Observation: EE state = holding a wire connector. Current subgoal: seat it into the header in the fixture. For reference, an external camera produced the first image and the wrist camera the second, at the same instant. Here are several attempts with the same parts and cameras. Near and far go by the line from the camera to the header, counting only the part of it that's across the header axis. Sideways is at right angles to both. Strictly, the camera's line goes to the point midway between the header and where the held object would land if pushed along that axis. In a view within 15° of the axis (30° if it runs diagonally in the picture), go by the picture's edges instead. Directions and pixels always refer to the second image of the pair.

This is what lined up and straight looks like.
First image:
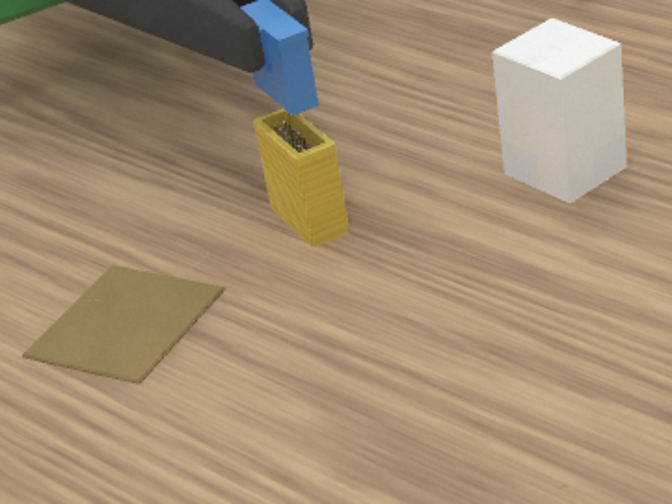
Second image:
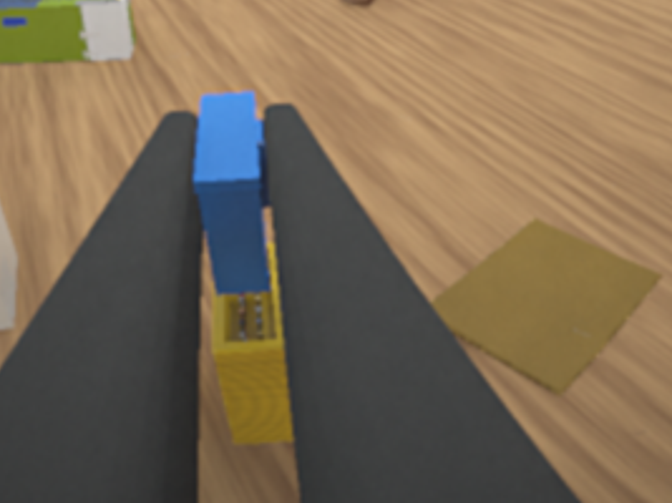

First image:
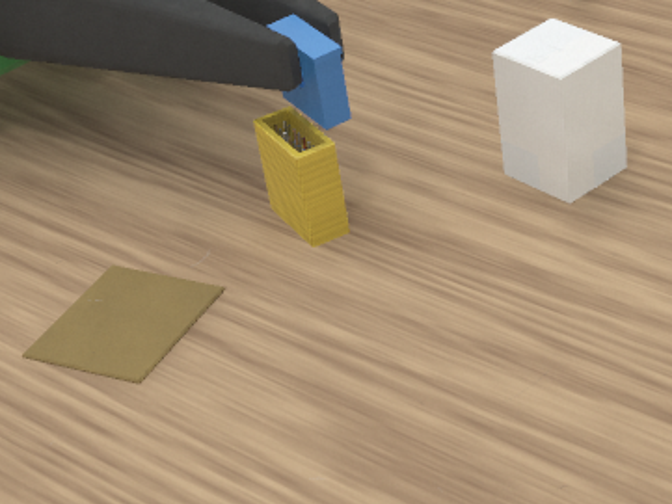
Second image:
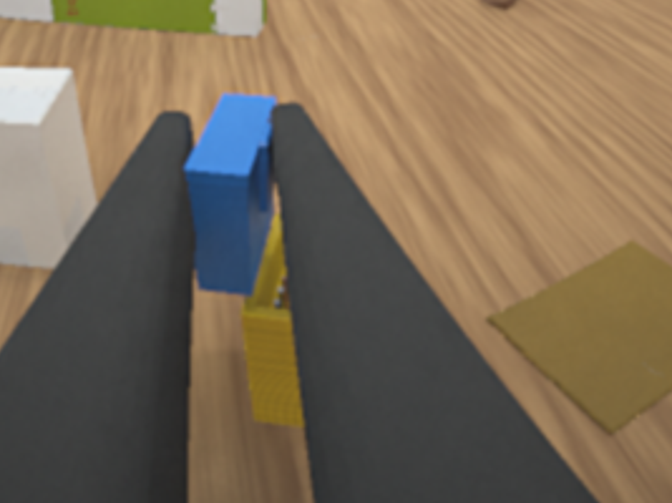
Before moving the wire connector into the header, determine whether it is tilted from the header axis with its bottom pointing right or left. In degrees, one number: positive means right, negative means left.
-2
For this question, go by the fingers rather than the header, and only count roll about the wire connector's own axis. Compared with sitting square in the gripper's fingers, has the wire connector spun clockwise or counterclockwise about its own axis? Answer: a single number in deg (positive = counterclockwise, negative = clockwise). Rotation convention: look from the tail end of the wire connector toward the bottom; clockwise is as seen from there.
-11

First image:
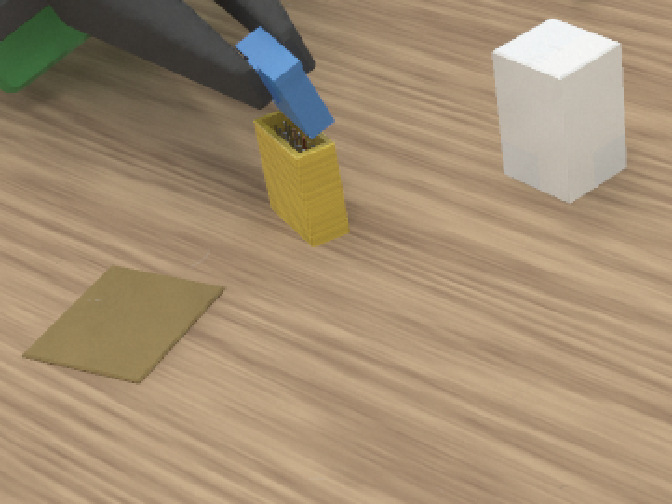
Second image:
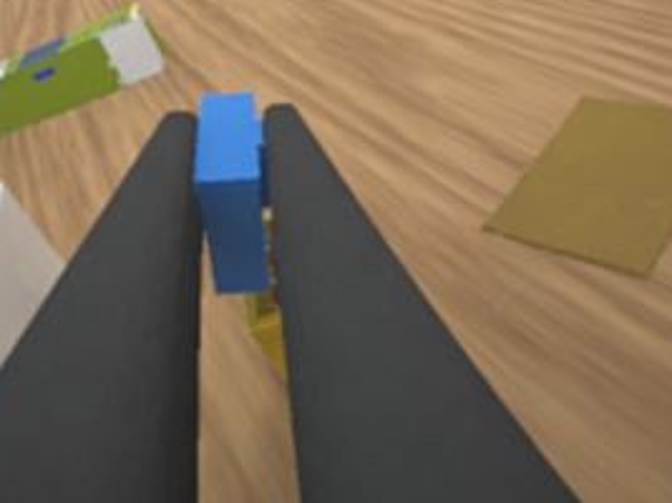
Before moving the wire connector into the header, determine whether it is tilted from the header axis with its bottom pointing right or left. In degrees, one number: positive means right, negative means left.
-19
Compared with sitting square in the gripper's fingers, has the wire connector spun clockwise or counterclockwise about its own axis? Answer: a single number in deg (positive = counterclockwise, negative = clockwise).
0

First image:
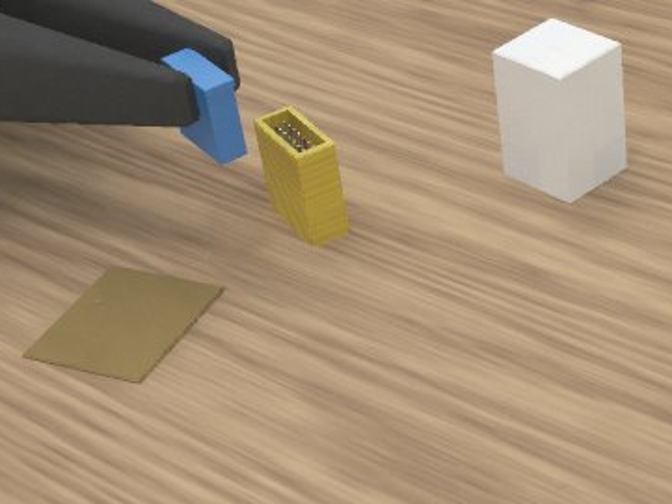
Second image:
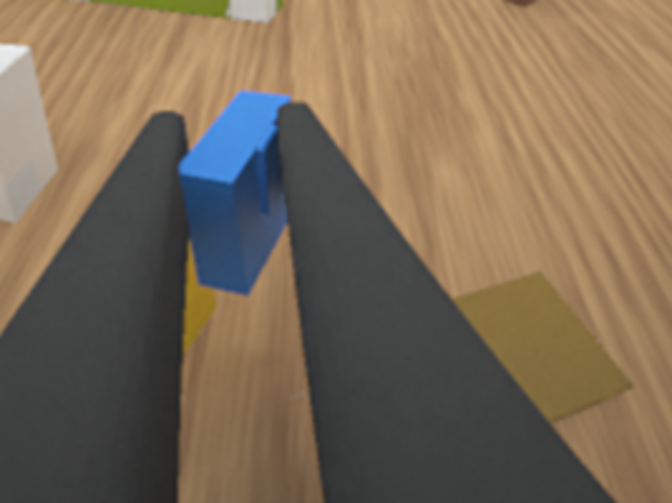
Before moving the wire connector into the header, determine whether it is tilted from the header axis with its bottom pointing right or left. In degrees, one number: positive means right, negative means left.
0
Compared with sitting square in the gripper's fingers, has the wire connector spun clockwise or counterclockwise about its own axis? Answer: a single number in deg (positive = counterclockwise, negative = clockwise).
-22
